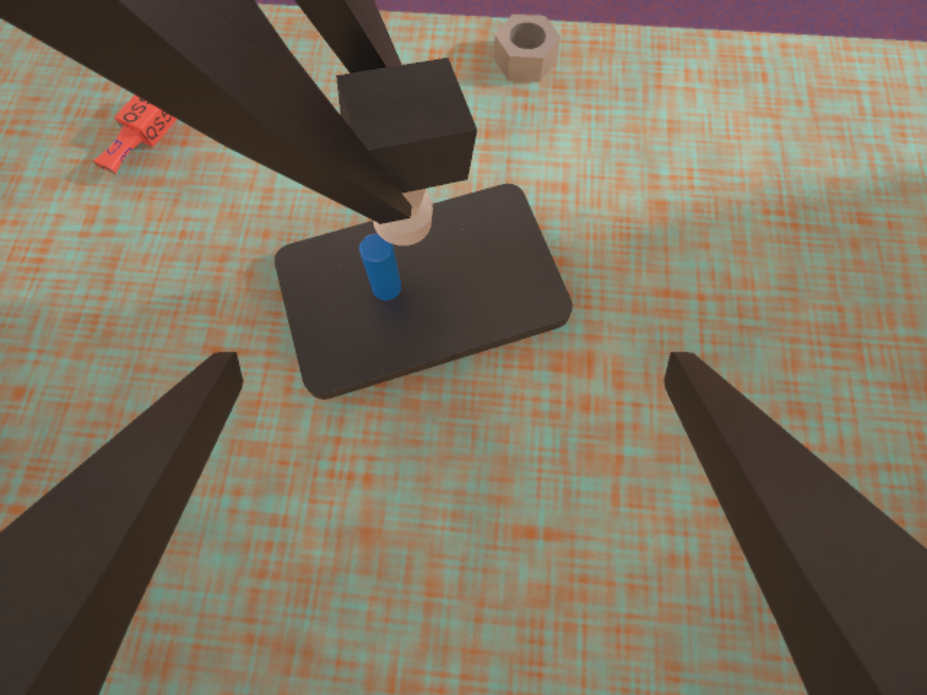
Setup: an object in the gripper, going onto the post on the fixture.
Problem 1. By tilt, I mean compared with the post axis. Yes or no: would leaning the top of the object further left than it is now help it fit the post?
yes

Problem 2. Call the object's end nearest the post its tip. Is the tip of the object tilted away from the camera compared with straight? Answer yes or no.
yes

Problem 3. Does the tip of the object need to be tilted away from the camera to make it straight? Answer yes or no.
no

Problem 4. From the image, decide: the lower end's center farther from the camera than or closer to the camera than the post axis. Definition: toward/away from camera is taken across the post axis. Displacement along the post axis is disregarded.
farther

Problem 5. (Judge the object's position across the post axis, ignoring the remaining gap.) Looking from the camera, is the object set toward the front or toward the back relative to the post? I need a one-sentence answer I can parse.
It is set toward the back.
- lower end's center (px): (402, 221)
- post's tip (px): (375, 246)
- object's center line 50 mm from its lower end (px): (406, 114)
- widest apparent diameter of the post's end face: 29 px
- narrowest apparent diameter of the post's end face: 25 px
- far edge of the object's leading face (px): (396, 197)
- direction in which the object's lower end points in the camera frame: [-0.10, 0.36, 0.93]
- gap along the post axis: 1.3 mm
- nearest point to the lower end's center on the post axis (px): (375, 244)
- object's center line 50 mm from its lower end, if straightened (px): (383, 112)
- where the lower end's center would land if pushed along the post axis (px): (402, 223)
